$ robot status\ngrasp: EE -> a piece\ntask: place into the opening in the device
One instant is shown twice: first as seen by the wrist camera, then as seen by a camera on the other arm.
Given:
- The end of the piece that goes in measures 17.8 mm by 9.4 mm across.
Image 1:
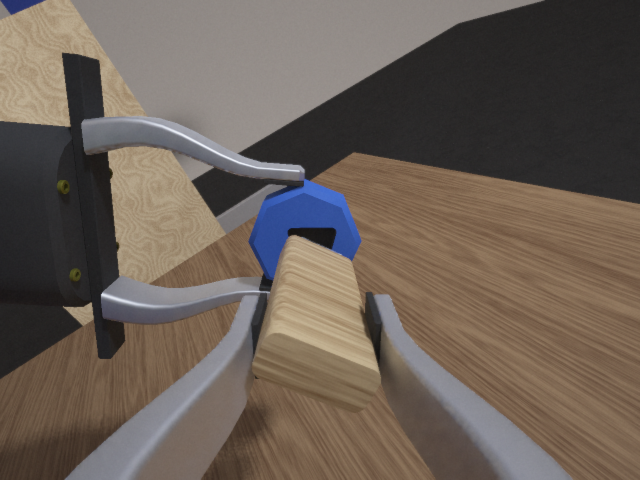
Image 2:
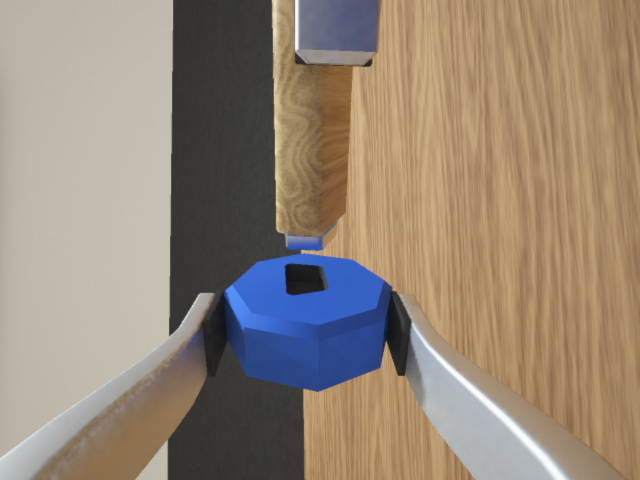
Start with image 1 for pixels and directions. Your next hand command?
Roll the piece 26° counterclockwise, as seen from its back end. Shift the piece 1.6 mm left and 2.2 mm to the near side. Then push it straight in.
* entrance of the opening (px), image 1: [312, 241]
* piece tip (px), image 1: [316, 255]
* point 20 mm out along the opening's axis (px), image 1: [311, 259]
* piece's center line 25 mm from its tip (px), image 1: [316, 283]
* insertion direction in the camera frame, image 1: [-0.01, -0.32, 0.95]
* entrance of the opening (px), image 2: [305, 277]
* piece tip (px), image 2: [313, 240]
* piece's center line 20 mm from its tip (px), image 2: [315, 166]
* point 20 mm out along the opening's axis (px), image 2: [306, 207]
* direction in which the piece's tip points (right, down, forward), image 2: [-0.02, 0.94, 0.35]
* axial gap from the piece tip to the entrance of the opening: 10.3 mm
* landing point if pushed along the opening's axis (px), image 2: [313, 274]
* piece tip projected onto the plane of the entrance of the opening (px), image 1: [316, 246]
